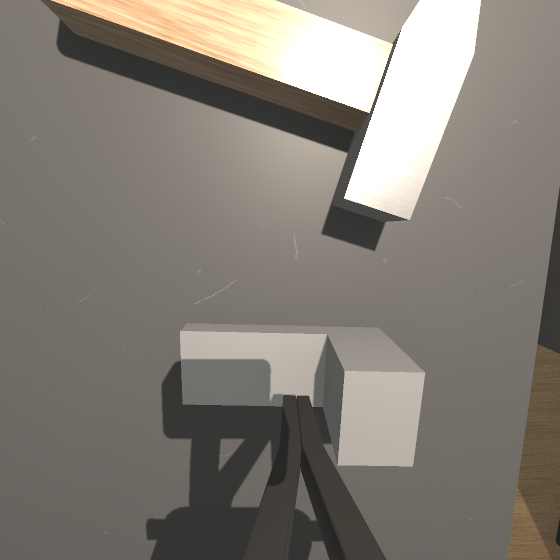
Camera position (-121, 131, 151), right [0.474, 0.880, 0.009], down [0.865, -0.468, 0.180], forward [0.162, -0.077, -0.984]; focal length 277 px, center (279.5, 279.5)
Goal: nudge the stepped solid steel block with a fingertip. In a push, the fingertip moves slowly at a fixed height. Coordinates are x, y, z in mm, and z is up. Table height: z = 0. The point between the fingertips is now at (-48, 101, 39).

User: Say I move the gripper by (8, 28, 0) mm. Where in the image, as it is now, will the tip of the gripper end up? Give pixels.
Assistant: (359, 394)

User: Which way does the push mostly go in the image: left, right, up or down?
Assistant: right

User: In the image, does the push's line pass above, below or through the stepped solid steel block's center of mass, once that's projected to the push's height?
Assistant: Through it

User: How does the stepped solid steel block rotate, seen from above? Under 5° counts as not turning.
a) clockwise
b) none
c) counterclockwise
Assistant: b
